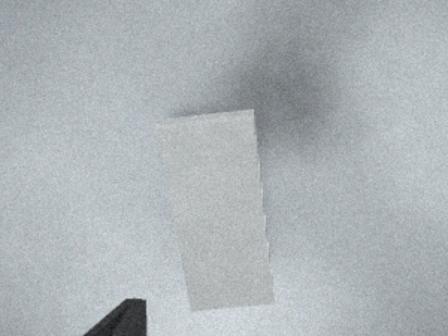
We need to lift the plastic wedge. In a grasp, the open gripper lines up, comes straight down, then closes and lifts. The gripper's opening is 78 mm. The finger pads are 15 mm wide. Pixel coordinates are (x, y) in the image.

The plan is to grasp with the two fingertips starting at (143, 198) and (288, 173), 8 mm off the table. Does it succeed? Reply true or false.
true
